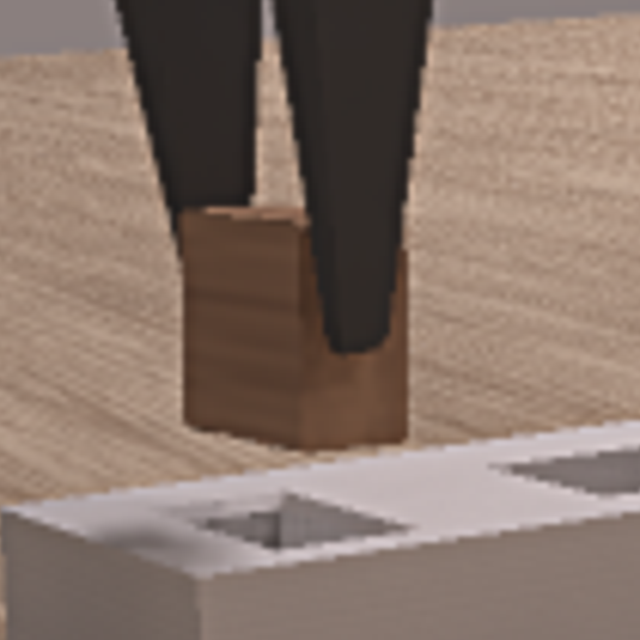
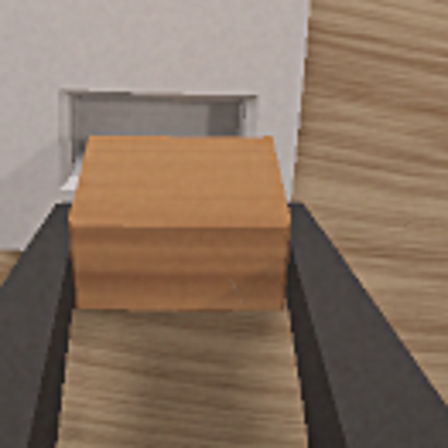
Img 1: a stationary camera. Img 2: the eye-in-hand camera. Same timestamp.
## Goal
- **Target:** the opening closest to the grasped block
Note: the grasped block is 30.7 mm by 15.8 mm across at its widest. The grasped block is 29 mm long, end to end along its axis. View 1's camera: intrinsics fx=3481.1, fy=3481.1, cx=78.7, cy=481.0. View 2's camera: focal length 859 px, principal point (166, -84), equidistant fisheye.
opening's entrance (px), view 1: (280, 519)
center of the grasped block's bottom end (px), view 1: (294, 436)
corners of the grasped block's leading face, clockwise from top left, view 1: (190, 429), (285, 420), (401, 444), (303, 453)
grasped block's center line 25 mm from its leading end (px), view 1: (291, 245)
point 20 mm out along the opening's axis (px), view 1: (274, 370)
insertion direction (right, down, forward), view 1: [0.05, 0.98, 0.17]
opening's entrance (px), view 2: (157, 145)
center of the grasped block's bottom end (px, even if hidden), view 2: (180, 176)
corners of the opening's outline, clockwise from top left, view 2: (69, 99), (247, 105), (241, 187), (70, 181)
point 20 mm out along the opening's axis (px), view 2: (154, 201)
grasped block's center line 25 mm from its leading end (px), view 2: (179, 254)
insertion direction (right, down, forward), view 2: [0.01, -0.22, 0.98]
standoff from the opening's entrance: 11.7 mm
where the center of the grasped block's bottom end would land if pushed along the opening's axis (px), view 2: (180, 144)
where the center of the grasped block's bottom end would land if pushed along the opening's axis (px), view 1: (297, 524)

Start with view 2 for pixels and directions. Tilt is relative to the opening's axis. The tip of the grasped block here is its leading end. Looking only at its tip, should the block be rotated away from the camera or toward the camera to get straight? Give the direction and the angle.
Toward the camera, 2.2°

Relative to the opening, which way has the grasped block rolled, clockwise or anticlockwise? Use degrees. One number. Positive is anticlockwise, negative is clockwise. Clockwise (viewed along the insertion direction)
+1.8

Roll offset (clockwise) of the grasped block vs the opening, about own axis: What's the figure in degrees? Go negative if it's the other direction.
-1.8

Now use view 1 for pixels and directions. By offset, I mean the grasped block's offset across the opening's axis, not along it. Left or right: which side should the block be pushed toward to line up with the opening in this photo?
left

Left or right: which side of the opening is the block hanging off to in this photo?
right
